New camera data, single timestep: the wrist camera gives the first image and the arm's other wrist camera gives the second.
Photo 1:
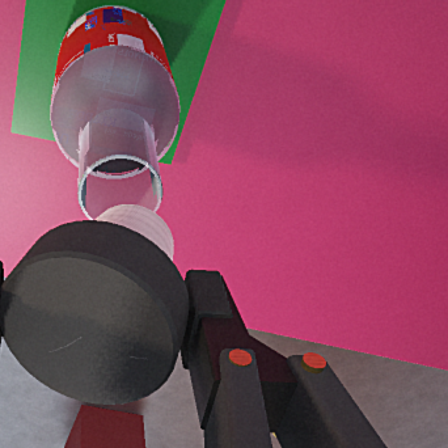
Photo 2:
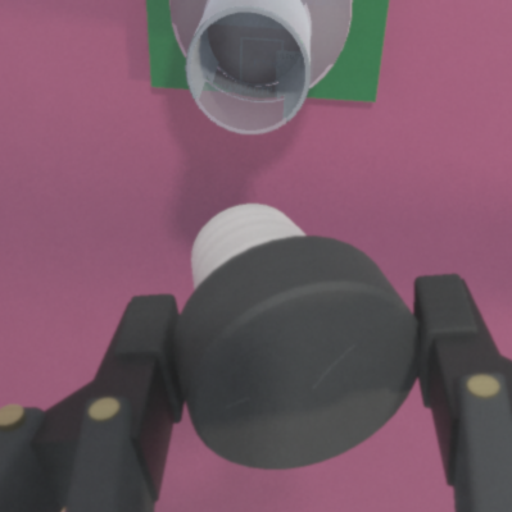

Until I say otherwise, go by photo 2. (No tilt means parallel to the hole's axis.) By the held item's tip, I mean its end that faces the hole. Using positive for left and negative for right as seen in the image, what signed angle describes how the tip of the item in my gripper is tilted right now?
18°
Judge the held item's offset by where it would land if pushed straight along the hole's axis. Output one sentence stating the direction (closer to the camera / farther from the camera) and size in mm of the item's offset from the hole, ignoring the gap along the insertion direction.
The item is 19.9 mm farther from the camera.
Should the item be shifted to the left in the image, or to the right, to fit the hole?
It should be shifted to the left.
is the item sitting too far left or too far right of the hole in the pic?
too far right
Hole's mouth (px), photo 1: [120, 194]
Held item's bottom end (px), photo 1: [132, 243]
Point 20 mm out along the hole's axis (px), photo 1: [122, 221]
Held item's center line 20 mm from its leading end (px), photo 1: [113, 278]
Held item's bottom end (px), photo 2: [246, 253]
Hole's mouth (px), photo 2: [248, 74]
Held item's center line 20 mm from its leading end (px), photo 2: [271, 304]
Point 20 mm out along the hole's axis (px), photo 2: [243, 97]
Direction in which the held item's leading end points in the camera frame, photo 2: [-0.31, -0.62, 0.72]
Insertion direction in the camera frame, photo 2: [0.00, -0.61, 0.79]
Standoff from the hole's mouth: 64.2 mm
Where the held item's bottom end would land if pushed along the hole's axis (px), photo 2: [259, 145]
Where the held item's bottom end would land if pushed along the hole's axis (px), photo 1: [123, 146]
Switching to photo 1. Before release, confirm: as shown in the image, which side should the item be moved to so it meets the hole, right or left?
Left
